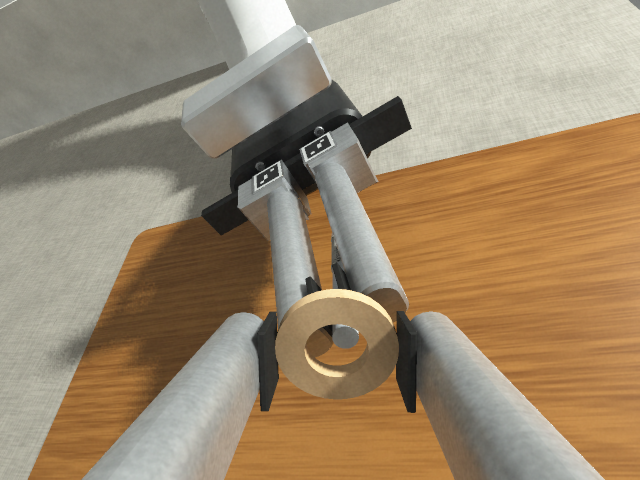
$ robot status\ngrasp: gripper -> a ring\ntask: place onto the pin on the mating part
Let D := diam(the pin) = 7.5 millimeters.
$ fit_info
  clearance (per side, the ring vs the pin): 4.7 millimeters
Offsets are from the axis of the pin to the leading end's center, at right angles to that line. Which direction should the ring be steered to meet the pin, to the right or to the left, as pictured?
It should be steered to the right.

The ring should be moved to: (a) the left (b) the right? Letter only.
b

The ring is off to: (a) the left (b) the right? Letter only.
a
